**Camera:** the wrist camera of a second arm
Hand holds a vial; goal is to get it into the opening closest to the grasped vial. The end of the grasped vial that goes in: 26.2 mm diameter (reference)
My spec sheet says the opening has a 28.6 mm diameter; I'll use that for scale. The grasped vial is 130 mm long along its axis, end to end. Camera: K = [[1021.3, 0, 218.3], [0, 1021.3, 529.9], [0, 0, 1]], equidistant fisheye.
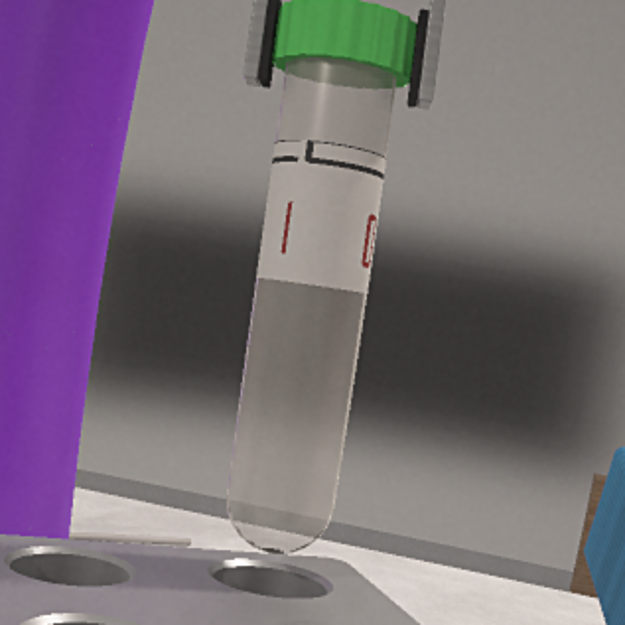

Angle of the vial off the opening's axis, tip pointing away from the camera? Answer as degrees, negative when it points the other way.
0
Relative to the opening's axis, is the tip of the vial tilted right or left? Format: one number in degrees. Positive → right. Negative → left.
0
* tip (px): (272, 550)
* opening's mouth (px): (270, 577)
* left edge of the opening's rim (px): (213, 569)
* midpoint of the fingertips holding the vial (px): (337, 92)
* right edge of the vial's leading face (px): (283, 552)
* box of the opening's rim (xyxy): [213, 560, 328, 596]
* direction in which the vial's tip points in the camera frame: [-0.13, 0.96, 0.23]
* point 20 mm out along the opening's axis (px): (282, 499)
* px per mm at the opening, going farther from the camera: 1.1
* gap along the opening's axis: 7.0 mm
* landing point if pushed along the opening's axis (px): (268, 578)
